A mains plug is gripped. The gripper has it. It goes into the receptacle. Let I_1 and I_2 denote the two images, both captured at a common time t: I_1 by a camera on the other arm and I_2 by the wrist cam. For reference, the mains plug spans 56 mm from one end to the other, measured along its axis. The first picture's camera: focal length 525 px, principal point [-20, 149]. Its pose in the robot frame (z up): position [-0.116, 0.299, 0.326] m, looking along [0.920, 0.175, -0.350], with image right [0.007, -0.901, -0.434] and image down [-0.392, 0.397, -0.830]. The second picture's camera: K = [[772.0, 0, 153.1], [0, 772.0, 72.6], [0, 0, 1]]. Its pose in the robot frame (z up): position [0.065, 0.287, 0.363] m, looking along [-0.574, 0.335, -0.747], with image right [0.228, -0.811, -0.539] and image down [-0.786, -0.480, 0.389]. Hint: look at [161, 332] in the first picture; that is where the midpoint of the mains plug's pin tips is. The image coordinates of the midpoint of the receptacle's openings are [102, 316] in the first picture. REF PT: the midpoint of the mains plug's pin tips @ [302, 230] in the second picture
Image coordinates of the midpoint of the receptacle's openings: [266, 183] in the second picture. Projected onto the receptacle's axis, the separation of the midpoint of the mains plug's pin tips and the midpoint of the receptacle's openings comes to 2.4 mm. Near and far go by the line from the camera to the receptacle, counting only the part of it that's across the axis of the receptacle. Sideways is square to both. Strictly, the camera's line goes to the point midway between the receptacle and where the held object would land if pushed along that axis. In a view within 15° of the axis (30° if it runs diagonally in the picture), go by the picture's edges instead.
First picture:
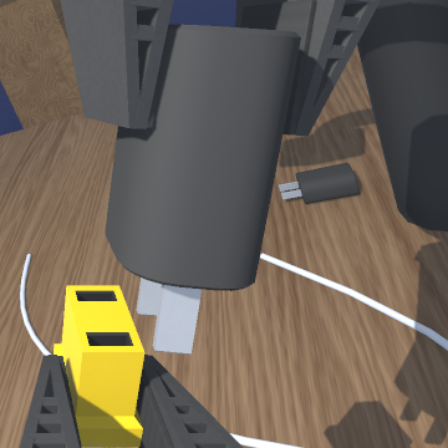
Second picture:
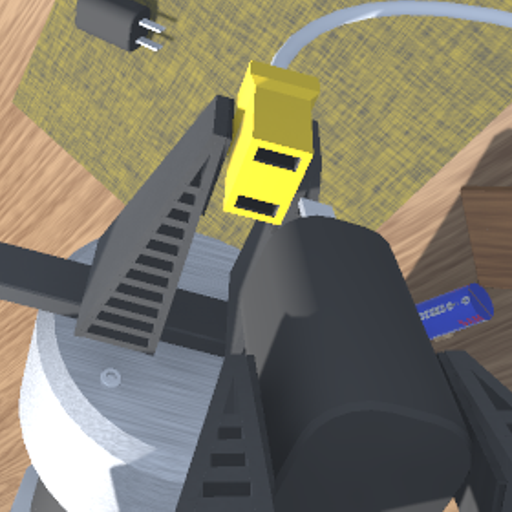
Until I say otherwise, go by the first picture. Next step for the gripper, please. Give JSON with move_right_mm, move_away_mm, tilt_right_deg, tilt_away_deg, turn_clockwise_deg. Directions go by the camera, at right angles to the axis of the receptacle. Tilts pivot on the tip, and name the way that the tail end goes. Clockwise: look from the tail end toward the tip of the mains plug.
{"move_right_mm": -11.3, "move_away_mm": 3.4, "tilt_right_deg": 0, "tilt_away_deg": -12, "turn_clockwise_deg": -4}
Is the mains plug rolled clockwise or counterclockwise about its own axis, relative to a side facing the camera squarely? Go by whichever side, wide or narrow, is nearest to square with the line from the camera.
counterclockwise
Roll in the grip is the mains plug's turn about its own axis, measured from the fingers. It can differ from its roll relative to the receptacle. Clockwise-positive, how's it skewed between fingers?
+19°
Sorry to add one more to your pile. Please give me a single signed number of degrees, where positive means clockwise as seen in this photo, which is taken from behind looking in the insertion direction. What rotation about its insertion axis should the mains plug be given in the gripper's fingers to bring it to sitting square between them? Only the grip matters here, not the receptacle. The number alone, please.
-19
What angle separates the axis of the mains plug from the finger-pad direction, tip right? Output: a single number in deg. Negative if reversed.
1
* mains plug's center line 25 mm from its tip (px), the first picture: [180, 205]
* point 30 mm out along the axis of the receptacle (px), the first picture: [117, 184]
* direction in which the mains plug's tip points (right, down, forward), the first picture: [-0.07, 0.98, 0.21]
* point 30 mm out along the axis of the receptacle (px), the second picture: [263, 311]
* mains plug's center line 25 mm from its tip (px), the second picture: [325, 320]
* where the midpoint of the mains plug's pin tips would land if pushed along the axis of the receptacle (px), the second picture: [301, 221]
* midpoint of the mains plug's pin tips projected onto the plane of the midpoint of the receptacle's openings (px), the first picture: [159, 341]
